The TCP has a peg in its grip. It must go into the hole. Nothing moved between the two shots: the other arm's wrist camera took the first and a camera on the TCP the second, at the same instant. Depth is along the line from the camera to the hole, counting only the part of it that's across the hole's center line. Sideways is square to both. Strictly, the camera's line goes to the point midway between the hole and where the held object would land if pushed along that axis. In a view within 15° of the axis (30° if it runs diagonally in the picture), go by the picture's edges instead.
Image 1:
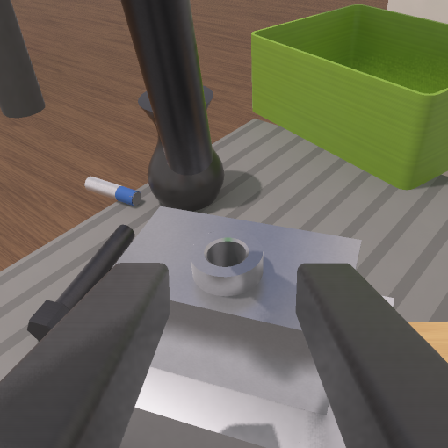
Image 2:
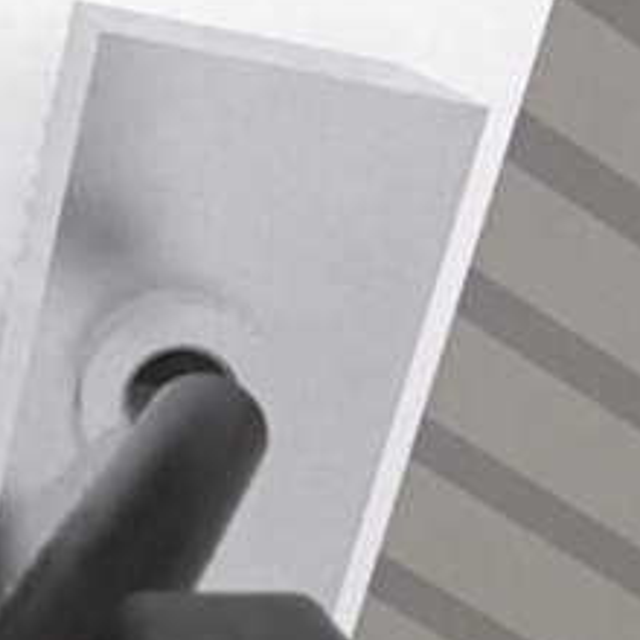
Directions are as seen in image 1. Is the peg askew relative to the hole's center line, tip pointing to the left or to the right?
Right
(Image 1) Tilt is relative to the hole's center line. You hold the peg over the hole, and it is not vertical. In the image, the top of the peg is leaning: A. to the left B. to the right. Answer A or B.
A
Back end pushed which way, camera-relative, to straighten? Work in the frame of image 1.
Away from the camera.
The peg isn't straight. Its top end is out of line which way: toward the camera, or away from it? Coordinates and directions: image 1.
toward
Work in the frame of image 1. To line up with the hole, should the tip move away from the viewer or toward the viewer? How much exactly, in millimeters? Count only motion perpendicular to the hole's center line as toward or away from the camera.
Away, 0.1 mm
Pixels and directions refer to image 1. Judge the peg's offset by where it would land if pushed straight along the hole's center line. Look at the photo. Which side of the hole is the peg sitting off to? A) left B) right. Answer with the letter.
A
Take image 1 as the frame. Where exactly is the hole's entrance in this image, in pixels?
(226, 251)
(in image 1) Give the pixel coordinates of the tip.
(190, 160)
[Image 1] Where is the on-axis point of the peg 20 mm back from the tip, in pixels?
(176, 96)
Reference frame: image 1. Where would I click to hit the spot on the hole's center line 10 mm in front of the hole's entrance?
(224, 224)
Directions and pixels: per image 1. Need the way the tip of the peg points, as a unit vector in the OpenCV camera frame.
[0.07, 0.47, 0.88]
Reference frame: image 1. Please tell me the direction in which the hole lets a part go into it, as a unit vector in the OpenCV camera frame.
[0.05, 0.74, 0.68]
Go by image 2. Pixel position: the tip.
(207, 430)
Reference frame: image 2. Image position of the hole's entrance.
(180, 403)
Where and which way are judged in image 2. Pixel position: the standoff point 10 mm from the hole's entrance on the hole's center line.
(192, 431)
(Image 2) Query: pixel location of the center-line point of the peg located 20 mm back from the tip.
(158, 508)
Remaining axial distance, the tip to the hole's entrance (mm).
31.1 mm
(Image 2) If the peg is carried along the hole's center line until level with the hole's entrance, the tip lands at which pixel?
(167, 340)
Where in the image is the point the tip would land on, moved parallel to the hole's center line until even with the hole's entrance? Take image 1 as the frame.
(202, 254)
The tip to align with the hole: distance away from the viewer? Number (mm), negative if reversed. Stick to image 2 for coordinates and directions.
+7.1
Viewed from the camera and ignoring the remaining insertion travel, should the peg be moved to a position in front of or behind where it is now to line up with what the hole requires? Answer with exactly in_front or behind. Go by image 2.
behind
